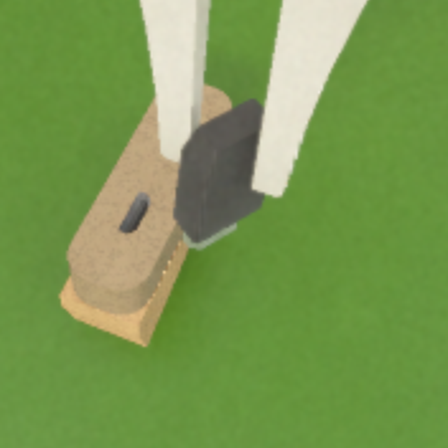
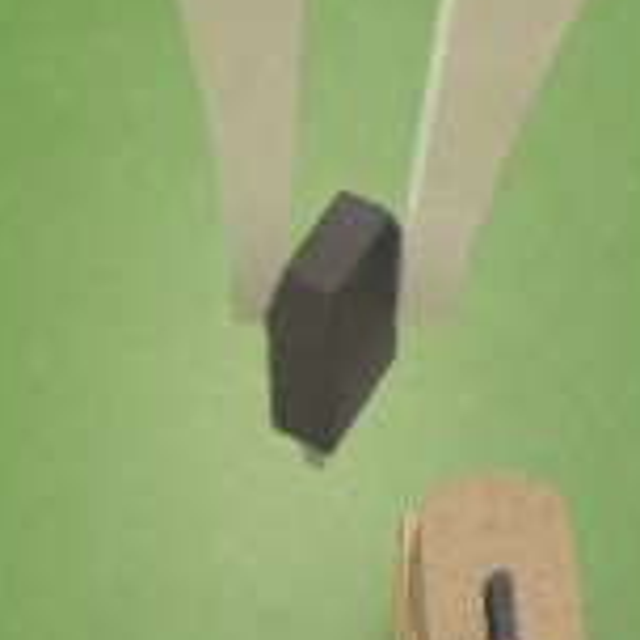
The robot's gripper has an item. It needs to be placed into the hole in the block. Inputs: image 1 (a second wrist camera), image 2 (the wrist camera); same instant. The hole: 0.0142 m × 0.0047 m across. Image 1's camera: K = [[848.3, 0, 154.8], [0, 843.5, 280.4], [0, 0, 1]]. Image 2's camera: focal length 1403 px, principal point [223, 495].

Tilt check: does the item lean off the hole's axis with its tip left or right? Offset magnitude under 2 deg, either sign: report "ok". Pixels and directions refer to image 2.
Right
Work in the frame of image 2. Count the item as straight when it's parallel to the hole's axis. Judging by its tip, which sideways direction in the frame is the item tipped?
Right
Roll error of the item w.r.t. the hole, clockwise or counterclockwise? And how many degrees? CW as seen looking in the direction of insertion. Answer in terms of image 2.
Clockwise, 32 deg
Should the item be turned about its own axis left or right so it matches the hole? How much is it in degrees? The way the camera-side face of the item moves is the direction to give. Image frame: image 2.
Right, 32 deg
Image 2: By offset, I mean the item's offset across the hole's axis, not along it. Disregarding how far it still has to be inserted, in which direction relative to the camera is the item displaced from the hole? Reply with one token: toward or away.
away
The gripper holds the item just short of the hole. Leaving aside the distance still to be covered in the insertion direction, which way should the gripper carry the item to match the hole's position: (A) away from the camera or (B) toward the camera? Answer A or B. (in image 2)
B
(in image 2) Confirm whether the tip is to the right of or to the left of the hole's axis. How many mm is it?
Left, 30 mm
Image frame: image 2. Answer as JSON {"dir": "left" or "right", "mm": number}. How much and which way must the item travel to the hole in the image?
{"dir": "right", "mm": 30}
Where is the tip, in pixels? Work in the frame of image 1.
[212, 232]
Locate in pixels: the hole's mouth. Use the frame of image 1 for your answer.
[136, 213]
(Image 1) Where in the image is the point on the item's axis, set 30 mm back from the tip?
[229, 155]
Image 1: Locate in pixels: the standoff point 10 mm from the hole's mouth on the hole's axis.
[135, 192]
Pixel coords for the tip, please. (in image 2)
[333, 427]
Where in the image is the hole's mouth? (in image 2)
[500, 613]
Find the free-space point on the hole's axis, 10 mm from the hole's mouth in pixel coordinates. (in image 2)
[512, 584]
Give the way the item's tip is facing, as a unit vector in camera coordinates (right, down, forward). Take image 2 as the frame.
[0.06, 0.48, 0.87]
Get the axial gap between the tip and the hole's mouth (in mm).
29 mm
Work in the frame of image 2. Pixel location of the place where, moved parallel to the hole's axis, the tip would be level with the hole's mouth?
[320, 525]
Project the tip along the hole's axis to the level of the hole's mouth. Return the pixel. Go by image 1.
[206, 291]
